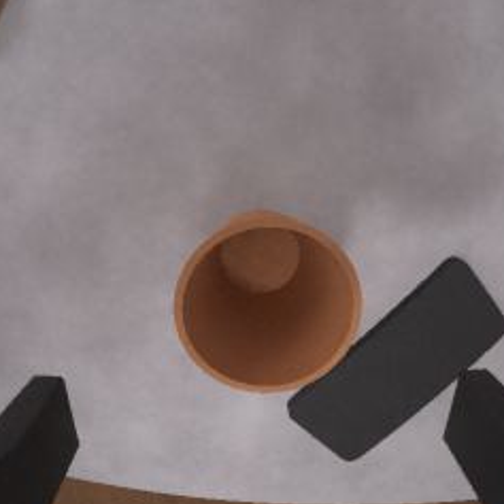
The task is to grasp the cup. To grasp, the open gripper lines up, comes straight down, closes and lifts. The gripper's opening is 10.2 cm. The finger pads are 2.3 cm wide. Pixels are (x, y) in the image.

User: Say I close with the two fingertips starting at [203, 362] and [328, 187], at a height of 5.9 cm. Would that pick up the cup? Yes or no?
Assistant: Yes
